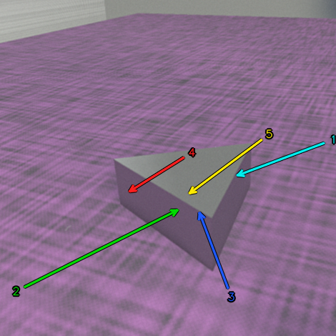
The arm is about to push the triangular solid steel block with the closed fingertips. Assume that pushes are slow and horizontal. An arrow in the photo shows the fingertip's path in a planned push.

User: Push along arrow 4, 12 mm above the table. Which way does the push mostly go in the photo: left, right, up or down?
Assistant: left

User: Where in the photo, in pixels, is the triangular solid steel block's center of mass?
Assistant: (193, 193)

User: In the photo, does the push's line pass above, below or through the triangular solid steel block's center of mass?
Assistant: Above it

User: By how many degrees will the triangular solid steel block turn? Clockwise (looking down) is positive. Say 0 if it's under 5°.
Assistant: -29
